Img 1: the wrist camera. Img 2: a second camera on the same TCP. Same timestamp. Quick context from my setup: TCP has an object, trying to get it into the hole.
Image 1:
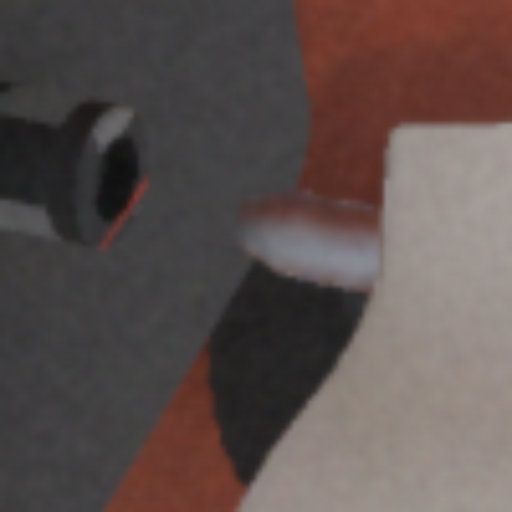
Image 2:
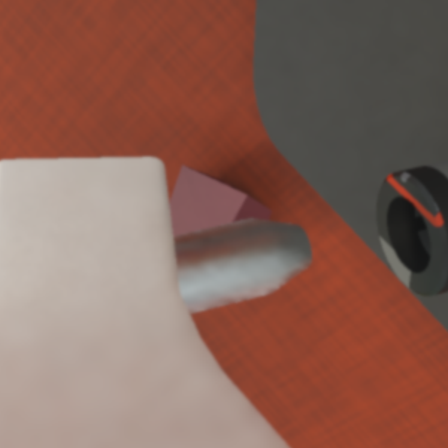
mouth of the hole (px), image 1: [116, 178]
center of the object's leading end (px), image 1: [244, 222]
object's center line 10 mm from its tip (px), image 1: [357, 246]
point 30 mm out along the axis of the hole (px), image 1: [456, 250]
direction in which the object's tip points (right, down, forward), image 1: [-0.94, -0.21, 0.27]
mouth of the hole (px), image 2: [408, 234]
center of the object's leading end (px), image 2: [301, 245]
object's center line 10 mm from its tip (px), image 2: [200, 270]
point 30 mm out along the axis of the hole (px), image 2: [110, 307]
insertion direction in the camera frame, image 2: [0.95, -0.18, 0.26]
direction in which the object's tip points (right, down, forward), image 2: [0.95, -0.18, 0.26]
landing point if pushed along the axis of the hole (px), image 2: [411, 219]
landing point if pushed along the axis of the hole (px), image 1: [120, 195]
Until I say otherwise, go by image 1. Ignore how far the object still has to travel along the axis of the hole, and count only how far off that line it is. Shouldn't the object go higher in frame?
Yes
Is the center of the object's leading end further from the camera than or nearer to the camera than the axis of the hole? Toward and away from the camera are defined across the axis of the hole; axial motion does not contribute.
further
